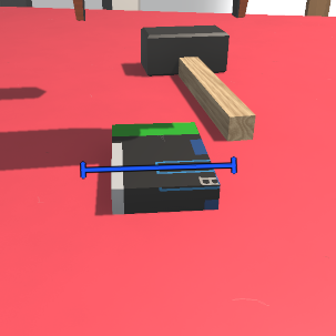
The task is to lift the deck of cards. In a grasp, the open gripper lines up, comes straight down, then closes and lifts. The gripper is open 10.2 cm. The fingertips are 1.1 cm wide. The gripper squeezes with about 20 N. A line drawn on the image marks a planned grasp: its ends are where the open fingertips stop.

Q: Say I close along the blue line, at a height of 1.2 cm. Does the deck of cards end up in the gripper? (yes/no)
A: yes
